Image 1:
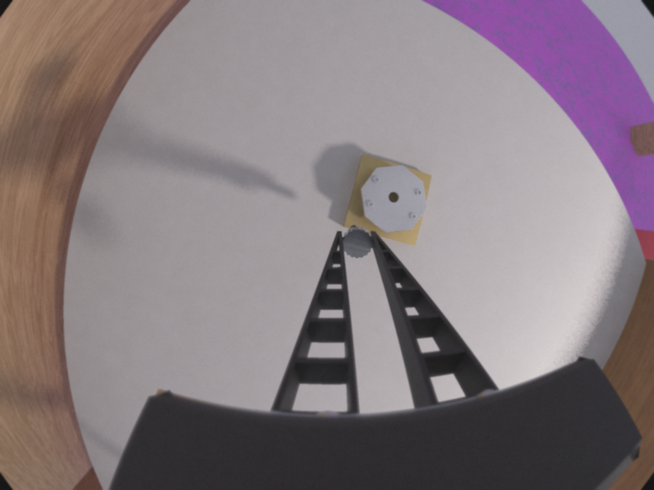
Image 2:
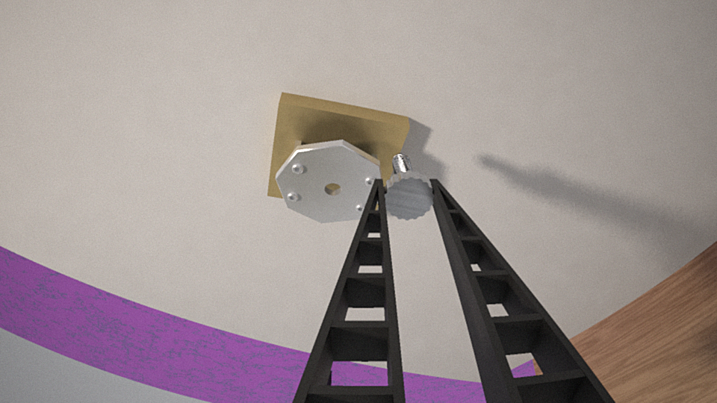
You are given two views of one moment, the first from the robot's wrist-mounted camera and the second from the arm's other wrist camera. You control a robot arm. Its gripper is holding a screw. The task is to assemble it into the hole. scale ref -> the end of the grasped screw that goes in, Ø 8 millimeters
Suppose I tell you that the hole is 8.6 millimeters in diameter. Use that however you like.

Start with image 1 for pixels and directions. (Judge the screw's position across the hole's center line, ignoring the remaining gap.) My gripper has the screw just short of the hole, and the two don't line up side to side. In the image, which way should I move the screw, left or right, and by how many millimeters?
Right, 31.5 mm
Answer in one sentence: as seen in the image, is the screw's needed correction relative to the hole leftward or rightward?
Its needed correction is rightward.
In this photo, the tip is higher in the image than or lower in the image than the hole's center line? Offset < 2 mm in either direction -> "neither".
Lower
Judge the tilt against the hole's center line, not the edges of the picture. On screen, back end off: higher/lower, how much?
Lower, 13°
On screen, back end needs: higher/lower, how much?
Higher, 13°
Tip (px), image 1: (354,229)
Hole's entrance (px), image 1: (393,197)
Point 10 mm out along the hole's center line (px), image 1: (397,196)
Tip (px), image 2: (400,160)
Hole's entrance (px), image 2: (332,189)
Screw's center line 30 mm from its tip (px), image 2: (408,197)
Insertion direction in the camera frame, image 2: [0.00, -0.72, 0.69]
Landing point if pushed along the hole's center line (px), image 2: (399,149)
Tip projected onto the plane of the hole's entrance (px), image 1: (353,229)
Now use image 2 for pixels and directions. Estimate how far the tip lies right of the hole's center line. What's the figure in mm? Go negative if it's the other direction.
31.9
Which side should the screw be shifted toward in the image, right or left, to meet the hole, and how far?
Left, 31.9 mm
